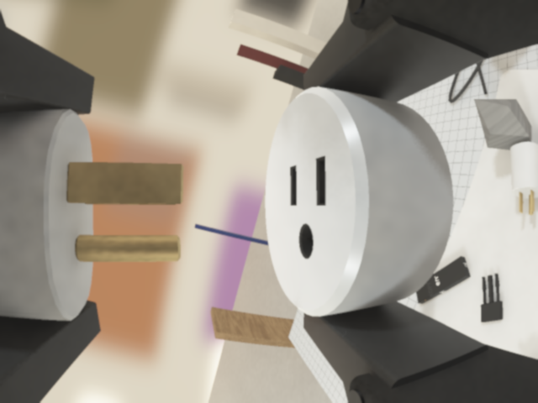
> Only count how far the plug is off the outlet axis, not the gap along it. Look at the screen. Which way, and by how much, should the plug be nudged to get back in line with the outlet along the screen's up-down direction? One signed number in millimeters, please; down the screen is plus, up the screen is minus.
-1 mm
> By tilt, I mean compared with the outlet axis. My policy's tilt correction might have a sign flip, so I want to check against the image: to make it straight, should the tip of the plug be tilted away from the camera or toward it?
The tip should be tilted toward the camera.
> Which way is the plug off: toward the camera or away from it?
Away from the camera, 2 mm.
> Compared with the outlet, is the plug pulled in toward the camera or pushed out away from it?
Pushed out
